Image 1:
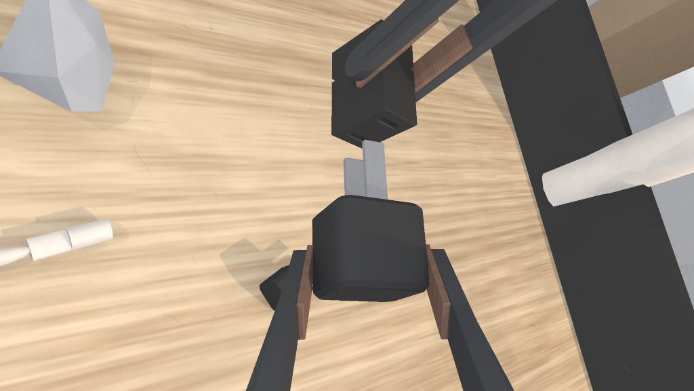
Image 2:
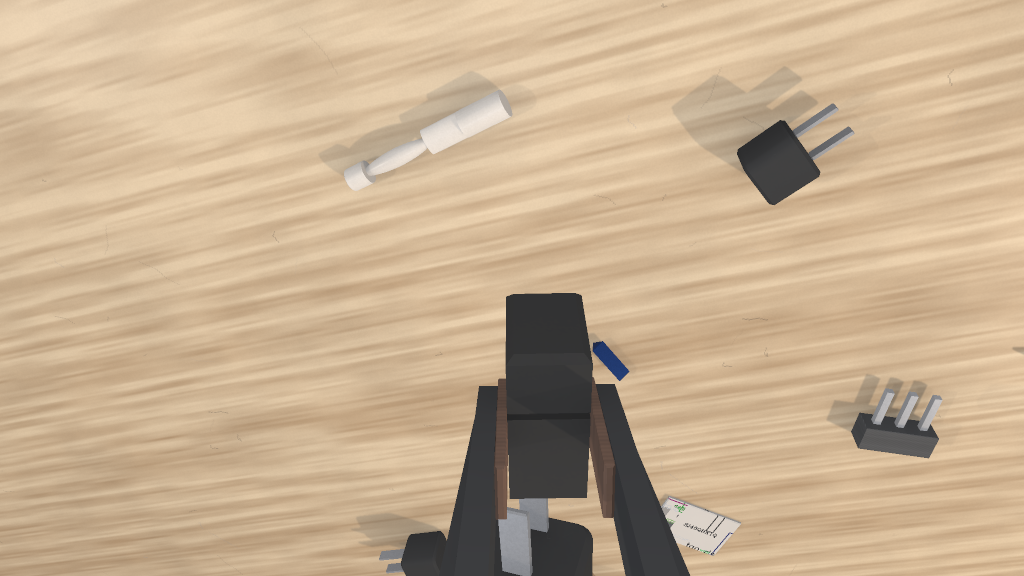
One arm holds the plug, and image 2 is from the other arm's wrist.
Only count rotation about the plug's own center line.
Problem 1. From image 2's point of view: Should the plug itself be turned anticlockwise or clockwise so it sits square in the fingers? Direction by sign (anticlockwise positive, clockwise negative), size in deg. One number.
-26
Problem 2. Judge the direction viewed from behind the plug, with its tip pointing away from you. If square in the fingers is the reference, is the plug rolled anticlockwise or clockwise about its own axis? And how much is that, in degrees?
Clockwise, 26 deg
